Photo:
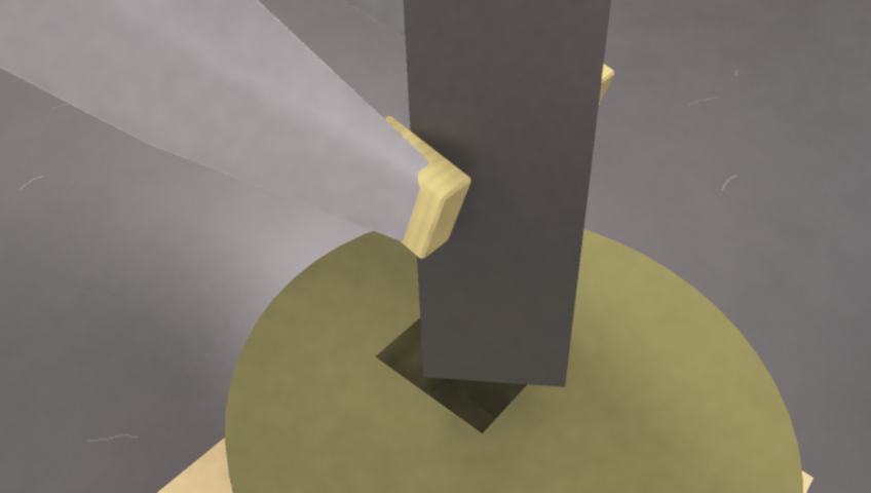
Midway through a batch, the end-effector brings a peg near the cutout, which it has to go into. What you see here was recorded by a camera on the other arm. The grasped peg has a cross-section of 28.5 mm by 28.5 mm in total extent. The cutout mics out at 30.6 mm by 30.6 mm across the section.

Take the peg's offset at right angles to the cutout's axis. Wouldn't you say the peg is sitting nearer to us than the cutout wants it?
Yes

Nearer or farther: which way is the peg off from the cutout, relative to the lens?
Nearer

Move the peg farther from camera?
Yes

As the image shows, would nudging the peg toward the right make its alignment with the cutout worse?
Yes

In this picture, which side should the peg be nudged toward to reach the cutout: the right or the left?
It should be nudged toward the left.

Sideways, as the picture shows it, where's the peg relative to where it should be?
Too far right

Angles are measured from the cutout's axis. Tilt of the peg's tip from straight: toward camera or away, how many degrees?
Toward, 4°

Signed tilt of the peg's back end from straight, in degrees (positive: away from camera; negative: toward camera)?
+4°

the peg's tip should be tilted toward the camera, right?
no

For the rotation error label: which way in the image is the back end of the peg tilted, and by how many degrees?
Left, 7°

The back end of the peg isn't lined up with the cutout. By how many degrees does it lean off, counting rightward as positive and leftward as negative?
-7°

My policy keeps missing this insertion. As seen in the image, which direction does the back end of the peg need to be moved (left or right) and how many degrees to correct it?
Right, 7 degrees

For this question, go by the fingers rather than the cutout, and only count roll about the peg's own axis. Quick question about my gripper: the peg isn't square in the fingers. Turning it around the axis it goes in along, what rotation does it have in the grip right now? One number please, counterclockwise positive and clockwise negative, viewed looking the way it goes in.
32°

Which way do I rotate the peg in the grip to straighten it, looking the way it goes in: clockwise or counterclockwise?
clockwise

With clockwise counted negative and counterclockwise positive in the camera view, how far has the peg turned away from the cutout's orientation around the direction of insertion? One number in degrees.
+32°
